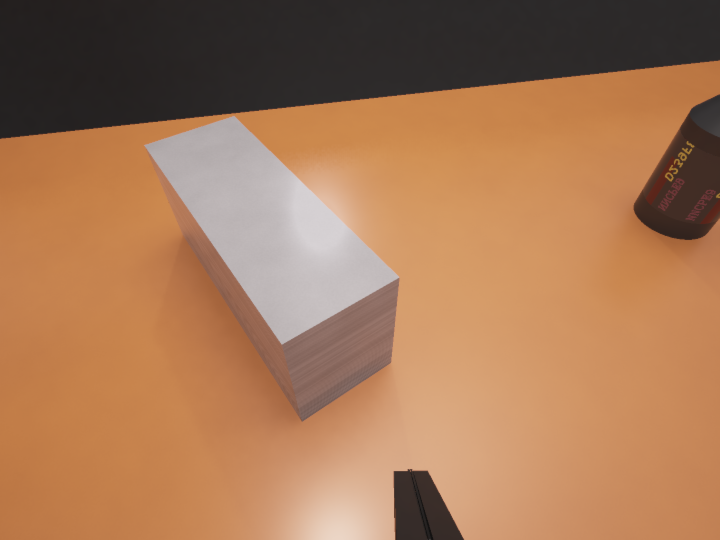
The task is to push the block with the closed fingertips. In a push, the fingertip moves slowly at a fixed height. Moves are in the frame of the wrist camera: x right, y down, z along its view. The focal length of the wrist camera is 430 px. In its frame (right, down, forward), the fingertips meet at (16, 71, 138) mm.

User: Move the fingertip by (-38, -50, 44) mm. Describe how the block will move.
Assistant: It slides along with almost no turn.

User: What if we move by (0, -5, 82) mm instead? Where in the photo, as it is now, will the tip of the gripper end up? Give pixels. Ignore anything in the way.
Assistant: (391, 399)

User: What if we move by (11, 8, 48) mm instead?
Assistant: (422, 451)

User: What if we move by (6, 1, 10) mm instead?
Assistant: (425, 480)

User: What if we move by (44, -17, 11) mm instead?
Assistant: (533, 425)
